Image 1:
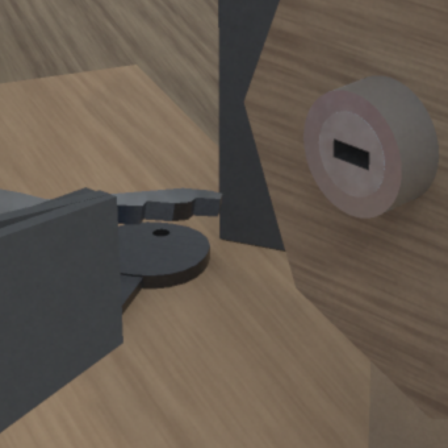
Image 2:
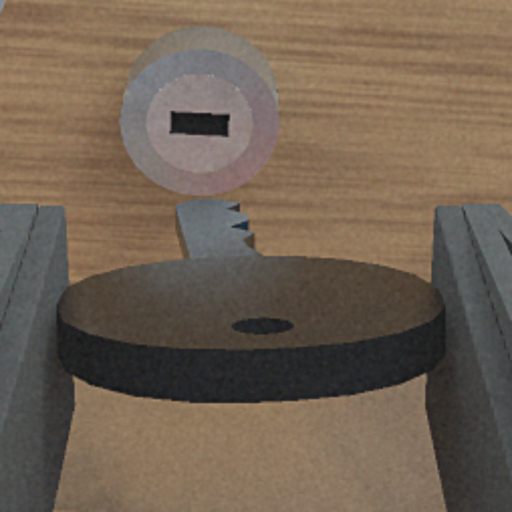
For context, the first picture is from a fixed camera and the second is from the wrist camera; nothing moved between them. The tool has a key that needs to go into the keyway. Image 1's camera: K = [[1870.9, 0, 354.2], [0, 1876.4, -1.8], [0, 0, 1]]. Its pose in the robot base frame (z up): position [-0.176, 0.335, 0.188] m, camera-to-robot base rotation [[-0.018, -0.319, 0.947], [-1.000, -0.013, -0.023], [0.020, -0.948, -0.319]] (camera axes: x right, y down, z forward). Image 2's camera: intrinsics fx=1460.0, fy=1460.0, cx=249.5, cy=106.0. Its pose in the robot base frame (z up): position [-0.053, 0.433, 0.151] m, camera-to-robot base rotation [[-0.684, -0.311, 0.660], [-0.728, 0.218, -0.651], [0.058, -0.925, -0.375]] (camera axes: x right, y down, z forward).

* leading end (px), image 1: (215, 200)
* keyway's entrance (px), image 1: (351, 154)
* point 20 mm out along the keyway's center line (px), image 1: (247, 198)
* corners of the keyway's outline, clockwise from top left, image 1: (333, 138), (370, 151), (369, 170), (333, 156)
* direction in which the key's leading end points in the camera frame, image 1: [0.57, 0.03, 0.82]
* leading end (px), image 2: (205, 210)
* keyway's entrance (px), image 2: (199, 123)
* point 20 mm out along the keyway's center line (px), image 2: (193, 199)
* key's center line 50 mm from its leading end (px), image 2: (262, 351)
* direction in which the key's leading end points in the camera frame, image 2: [-0.10, -0.11, 0.99]
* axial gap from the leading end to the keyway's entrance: 27.0 mm
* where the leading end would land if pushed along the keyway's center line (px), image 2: (212, 105)
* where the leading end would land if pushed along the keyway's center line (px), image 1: (359, 141)

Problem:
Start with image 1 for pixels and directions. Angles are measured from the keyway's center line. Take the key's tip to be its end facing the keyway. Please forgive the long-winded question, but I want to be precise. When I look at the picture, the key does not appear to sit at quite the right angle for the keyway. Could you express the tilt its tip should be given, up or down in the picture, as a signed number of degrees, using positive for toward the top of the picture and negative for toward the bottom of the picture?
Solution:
+11°

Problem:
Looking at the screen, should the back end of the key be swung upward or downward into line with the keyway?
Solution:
downward

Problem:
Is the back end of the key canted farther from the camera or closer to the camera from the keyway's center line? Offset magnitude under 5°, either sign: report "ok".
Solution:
closer

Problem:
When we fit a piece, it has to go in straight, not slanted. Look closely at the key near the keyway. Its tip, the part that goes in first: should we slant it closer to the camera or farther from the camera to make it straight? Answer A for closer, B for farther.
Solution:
A

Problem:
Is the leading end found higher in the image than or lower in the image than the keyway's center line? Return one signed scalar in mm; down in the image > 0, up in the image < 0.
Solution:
-1.2

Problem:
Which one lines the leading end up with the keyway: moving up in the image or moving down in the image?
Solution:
down

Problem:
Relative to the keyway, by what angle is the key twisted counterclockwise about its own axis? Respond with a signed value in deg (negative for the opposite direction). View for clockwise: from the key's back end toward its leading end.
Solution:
+3

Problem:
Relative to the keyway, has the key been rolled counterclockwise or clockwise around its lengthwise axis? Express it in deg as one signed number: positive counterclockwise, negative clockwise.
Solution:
+3

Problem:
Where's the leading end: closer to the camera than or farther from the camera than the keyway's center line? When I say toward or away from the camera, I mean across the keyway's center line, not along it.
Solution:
closer

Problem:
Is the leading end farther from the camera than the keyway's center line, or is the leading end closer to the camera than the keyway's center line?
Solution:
closer

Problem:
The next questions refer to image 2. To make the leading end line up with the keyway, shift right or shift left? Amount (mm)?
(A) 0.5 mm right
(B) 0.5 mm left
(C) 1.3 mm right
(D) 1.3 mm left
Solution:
D

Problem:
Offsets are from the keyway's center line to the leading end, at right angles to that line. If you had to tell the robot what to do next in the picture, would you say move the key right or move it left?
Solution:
I'd say move it left.
